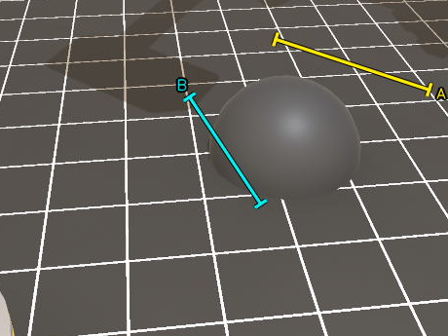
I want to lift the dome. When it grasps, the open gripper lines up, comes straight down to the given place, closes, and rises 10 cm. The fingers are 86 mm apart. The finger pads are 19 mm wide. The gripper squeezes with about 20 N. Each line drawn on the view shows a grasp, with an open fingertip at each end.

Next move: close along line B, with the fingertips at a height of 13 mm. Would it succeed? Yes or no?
No
